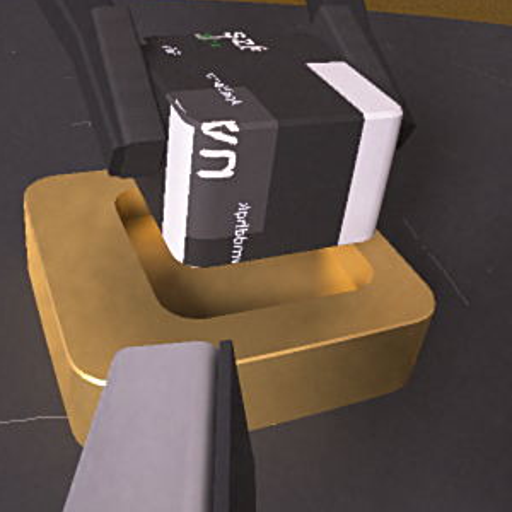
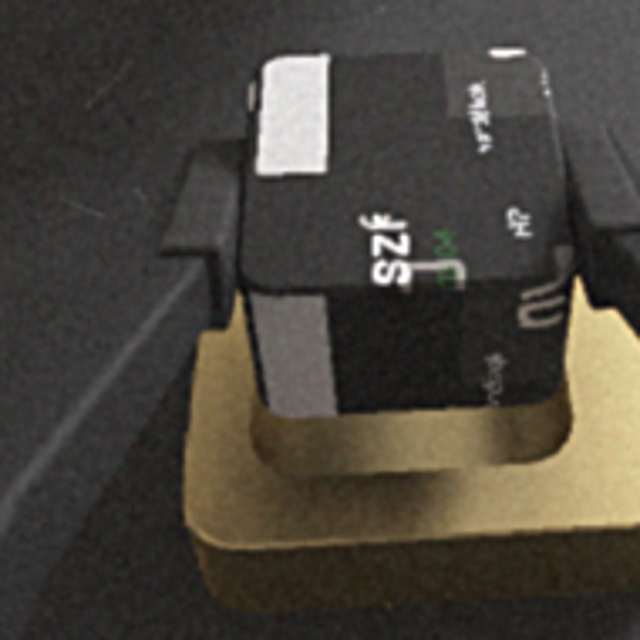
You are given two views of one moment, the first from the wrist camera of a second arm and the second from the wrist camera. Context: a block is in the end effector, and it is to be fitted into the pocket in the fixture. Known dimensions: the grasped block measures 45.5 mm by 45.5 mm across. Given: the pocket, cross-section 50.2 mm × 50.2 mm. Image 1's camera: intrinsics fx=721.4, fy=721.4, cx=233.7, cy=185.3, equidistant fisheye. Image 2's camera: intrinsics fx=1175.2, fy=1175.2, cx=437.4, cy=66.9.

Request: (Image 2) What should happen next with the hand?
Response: It's lined up and straight, so guide it straight in.
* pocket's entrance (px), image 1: [239, 235]
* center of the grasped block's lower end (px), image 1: [245, 197]
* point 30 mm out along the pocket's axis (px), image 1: [255, 118]
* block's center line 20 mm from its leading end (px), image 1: [256, 116]
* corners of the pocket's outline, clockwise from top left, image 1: [107, 190], [289, 170], [386, 283], [168, 325]
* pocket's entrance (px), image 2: [408, 329]
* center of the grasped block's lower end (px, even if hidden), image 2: [406, 287]
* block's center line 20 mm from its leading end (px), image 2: [404, 205]
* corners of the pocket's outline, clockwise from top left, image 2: [263, 218], [540, 206], [581, 461], [246, 479]
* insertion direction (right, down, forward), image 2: [0.00, 0.73, 0.68]
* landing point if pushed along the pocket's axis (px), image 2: [407, 326]
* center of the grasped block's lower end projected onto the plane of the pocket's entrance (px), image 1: [240, 236]
